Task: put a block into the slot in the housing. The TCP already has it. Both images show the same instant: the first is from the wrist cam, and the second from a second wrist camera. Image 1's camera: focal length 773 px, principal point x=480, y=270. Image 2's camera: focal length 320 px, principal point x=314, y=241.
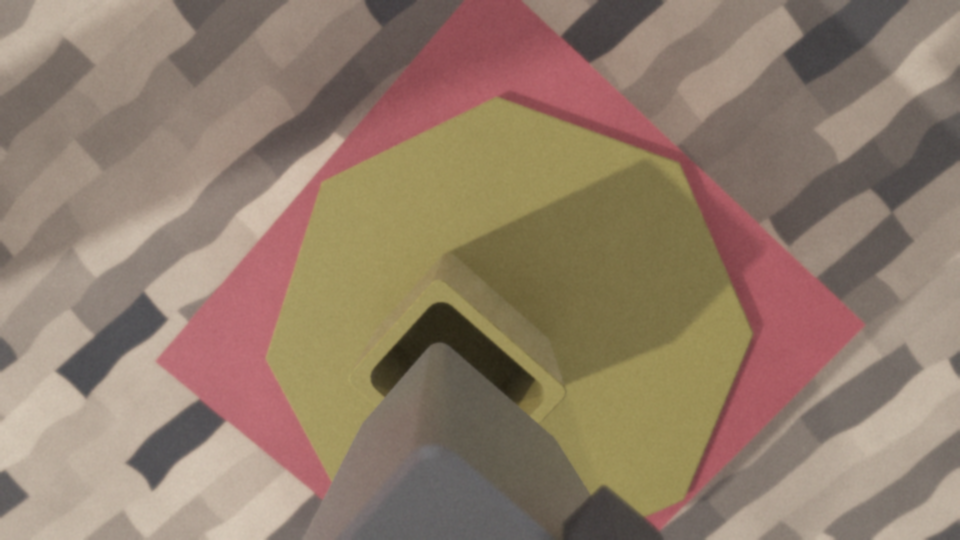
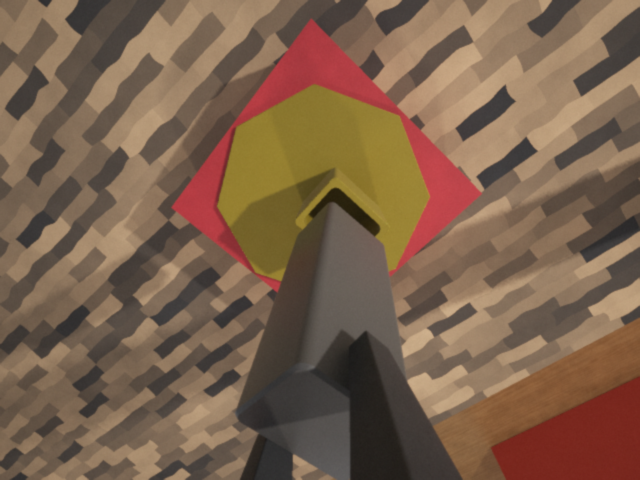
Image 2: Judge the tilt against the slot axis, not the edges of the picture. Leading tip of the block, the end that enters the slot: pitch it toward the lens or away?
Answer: Away

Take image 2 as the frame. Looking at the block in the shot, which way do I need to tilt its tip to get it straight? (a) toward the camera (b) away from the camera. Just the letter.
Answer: b

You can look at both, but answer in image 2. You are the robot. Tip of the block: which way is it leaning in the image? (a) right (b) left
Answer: a

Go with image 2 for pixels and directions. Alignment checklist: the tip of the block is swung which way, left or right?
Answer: right
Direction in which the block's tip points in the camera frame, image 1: [-0.05, -0.01, 1.00]

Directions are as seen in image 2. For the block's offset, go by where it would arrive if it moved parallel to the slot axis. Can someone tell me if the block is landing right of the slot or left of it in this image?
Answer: It's landing left of it.
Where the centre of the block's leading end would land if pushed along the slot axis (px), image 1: x=463, y=390

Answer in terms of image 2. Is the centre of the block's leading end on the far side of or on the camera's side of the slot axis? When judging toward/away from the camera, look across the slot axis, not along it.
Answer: Camera's side
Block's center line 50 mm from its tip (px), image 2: x=334, y=314
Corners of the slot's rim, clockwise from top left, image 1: x=439, y=294, x=551, y=392, x=474, y=473, x=363, y=379
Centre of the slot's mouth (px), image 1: x=457, y=386
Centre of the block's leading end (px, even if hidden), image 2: x=340, y=242
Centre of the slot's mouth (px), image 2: x=342, y=225
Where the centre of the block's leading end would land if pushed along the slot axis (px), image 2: x=339, y=223
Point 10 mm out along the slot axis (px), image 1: x=456, y=399
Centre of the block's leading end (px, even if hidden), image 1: x=459, y=439
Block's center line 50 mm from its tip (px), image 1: x=466, y=522
